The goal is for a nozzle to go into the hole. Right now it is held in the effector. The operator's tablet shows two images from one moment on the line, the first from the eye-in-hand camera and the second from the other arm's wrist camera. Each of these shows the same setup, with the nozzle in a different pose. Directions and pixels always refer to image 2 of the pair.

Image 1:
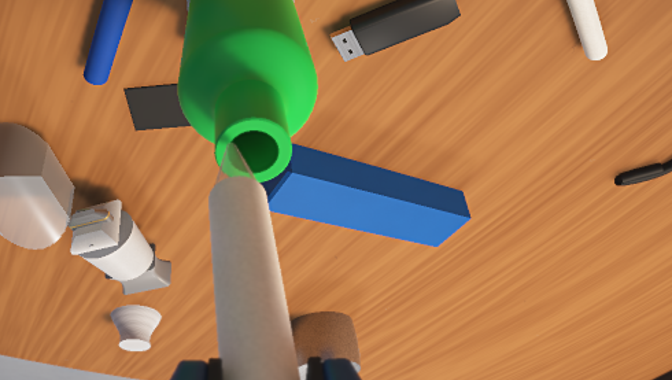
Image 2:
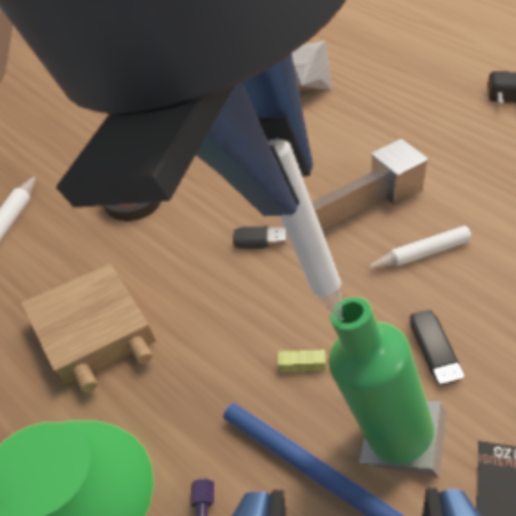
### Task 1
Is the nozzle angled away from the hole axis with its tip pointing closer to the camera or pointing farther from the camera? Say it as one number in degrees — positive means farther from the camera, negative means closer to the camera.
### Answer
-2

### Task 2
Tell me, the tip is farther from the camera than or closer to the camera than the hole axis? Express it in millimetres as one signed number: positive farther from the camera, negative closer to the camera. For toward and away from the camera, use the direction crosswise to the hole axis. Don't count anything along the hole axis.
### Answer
-2.7

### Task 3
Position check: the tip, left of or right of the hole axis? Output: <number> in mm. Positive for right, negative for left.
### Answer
-4.8

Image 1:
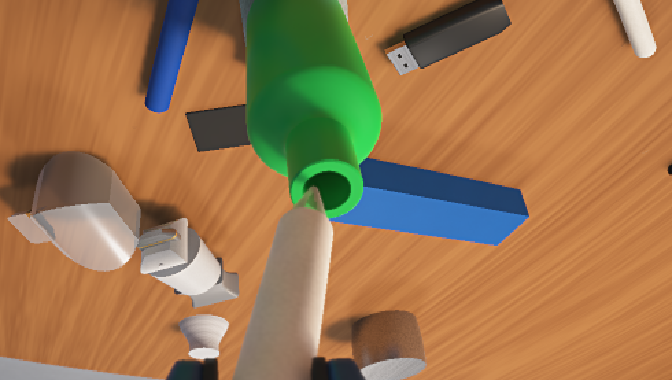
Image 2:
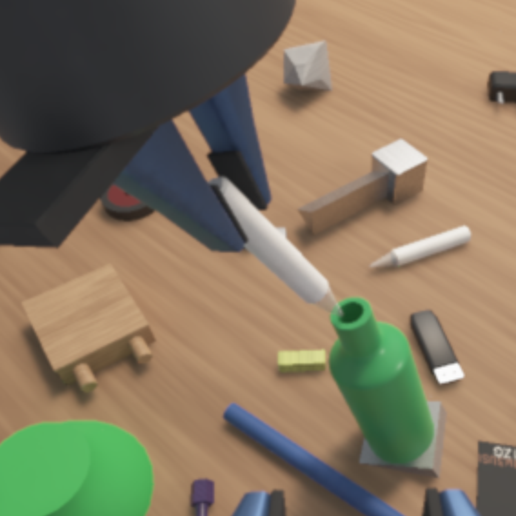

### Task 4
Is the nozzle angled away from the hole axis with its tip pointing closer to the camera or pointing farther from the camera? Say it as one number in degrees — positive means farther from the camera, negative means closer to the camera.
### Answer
3

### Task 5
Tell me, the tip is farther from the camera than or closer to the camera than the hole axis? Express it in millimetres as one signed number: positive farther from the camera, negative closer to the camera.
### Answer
-1.4

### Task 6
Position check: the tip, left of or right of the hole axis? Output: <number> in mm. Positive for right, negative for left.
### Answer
-3.8
